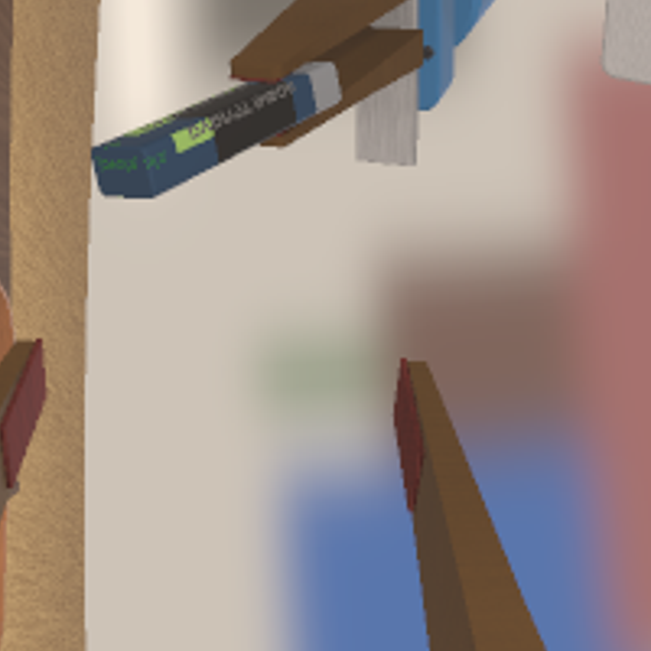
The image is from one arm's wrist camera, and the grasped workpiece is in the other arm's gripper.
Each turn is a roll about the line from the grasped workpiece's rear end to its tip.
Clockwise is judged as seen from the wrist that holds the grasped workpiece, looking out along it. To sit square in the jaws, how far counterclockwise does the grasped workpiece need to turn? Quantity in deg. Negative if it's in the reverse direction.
12

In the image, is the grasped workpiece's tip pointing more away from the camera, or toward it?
Toward
